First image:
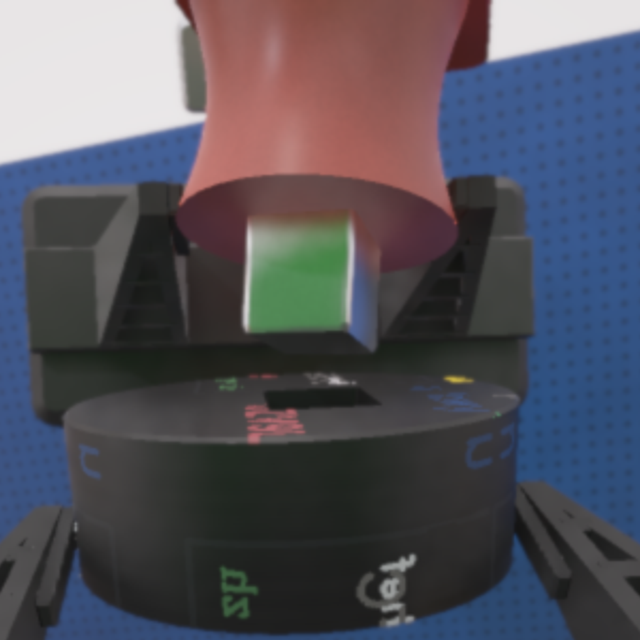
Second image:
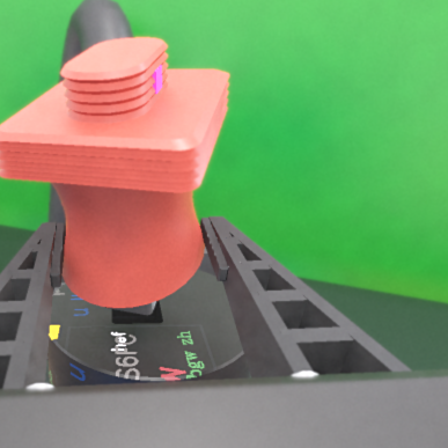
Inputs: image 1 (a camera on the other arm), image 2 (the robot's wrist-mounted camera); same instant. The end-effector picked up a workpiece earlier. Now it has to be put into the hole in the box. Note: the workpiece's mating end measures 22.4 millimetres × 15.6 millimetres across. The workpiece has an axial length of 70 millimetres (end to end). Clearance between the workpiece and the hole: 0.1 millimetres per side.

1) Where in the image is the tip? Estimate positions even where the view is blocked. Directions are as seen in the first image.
[313, 343]
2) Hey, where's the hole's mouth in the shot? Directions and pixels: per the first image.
[317, 397]
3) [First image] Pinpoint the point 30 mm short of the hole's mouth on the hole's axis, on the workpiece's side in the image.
[312, 184]
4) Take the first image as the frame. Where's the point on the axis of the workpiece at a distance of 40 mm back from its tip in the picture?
[324, 74]
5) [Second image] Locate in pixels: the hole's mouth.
[135, 303]
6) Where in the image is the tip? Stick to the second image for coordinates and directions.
[136, 287]
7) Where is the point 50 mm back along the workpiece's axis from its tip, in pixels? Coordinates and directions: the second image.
[124, 138]
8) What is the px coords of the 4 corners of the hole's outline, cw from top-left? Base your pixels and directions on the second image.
[111, 287], [156, 286], [163, 323], [111, 324]
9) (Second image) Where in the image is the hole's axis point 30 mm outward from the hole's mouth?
[136, 218]
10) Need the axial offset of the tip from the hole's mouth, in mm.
7.8 mm
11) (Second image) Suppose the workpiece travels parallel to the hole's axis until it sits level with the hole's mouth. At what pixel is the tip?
[136, 309]
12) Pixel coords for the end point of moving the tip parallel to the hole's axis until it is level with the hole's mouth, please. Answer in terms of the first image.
[314, 395]
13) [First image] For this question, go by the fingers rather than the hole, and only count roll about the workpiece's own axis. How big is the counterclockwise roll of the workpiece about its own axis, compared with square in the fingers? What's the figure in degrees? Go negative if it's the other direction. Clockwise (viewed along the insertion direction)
-21
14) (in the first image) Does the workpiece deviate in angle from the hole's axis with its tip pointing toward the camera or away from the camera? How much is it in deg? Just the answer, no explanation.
Toward, 13°
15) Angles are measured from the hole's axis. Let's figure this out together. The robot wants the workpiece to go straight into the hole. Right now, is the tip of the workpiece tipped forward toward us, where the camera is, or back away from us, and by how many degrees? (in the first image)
Forward toward us, 13 degrees.
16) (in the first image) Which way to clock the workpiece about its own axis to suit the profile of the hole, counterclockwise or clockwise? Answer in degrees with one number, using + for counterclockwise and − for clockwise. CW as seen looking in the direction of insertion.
20
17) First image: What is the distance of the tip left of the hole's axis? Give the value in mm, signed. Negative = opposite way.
0.4
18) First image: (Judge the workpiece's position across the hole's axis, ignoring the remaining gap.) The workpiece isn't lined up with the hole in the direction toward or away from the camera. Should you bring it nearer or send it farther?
Nearer
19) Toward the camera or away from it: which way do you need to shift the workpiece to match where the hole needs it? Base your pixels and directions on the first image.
Toward
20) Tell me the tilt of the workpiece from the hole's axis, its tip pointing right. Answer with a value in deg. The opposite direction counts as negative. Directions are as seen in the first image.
-4
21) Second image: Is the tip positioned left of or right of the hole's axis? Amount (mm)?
Right, 0.3 mm
